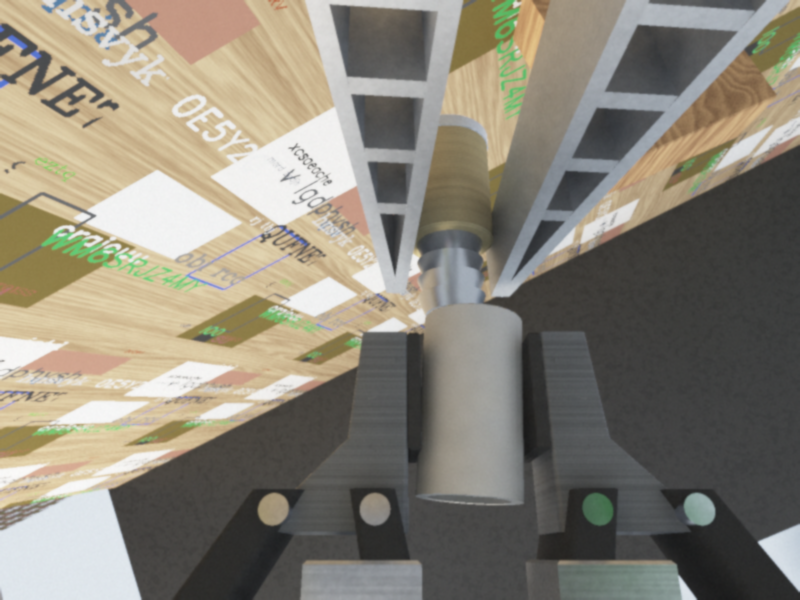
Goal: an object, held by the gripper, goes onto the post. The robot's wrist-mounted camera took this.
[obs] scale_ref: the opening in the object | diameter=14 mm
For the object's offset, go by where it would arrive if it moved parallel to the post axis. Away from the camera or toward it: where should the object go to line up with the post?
Away from it

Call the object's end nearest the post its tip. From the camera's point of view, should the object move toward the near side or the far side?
Toward the far side.

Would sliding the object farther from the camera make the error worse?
No

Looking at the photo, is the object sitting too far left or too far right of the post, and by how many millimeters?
Too far right, 4 mm

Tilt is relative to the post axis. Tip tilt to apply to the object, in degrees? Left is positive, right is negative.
+4°
